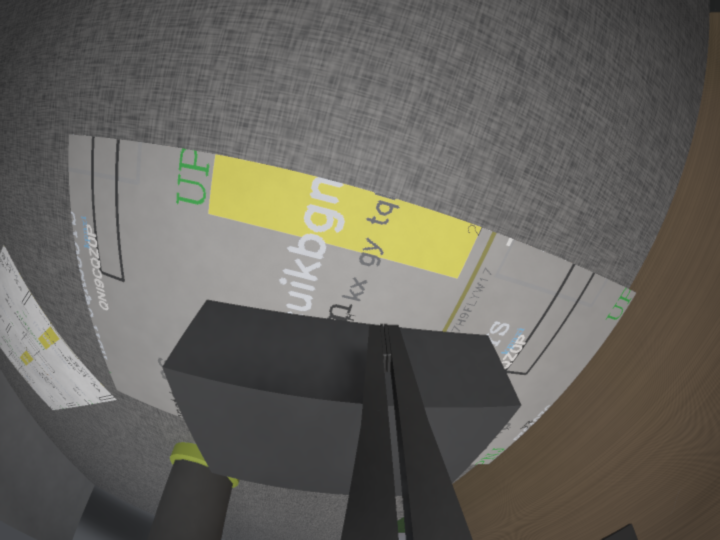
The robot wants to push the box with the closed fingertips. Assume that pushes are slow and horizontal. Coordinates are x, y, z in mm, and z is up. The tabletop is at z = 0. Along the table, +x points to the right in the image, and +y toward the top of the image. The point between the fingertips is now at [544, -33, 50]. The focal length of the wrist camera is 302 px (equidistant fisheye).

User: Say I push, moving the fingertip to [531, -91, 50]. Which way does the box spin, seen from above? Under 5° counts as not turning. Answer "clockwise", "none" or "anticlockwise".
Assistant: none
